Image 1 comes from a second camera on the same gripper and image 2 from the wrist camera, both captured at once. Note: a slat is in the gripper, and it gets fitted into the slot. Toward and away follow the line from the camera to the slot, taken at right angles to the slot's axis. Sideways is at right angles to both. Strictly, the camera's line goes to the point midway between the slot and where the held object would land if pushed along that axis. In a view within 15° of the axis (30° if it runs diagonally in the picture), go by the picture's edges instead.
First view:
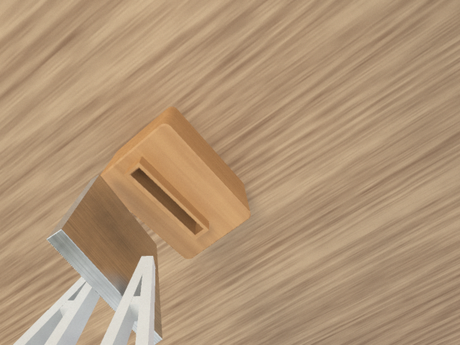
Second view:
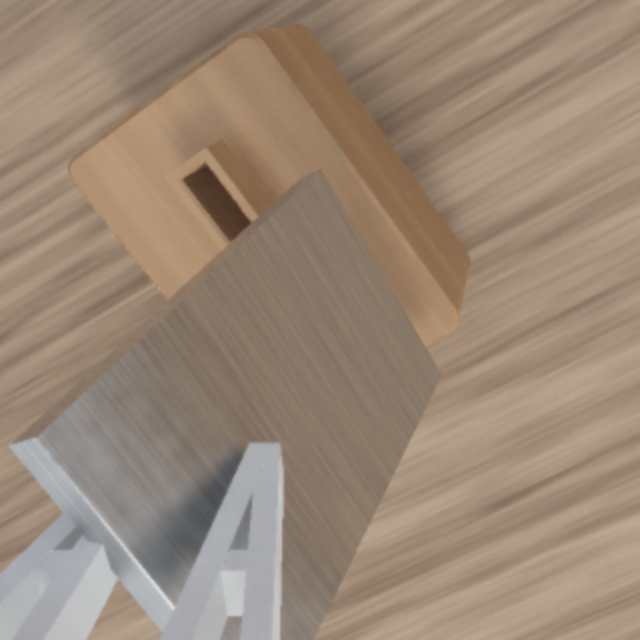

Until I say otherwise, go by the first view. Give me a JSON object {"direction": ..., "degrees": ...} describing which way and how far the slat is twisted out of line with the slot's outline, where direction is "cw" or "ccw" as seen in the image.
{"direction": "cw", "degrees": 8}
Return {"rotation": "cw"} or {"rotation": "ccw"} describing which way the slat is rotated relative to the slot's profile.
{"rotation": "cw"}
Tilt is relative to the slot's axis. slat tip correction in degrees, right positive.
5
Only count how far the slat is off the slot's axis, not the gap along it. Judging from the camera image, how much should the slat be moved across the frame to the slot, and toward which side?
20.4 mm toward the right
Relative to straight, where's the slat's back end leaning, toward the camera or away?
It's leaning toward the camera.
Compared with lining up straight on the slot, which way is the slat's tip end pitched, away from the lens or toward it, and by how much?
Away from the lens, 16°
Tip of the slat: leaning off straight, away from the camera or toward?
Away
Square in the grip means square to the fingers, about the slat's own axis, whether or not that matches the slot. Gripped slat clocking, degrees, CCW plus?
+27°
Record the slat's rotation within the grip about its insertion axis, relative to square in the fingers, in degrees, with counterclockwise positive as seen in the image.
+27°
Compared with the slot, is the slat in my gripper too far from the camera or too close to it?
It's too far from the camera.
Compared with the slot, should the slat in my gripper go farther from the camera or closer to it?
It should go closer to the camera.
